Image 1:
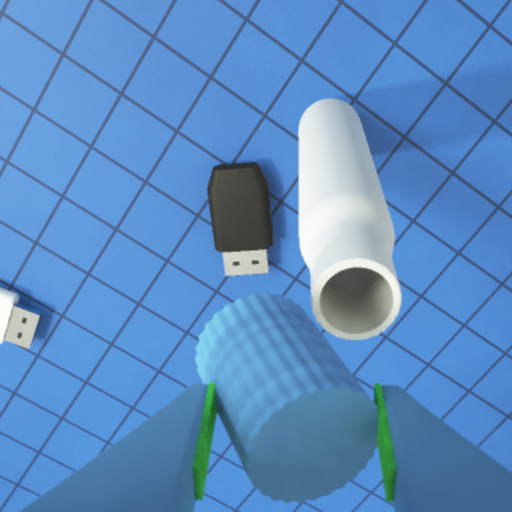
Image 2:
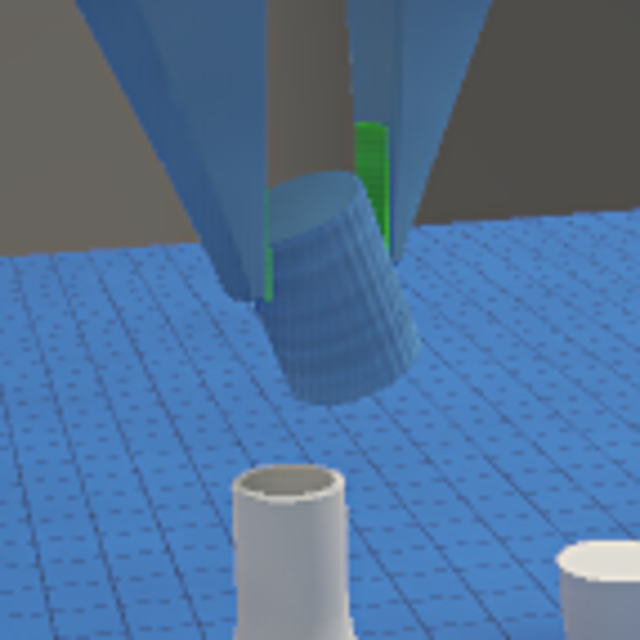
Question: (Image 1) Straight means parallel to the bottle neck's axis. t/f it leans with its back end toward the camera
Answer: false
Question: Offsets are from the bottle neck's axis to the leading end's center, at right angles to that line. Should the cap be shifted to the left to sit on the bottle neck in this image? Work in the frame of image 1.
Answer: No
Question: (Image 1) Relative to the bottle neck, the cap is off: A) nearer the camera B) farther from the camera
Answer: B
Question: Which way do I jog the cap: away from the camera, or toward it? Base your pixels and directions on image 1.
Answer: toward
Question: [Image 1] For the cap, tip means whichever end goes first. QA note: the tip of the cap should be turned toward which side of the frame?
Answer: Right
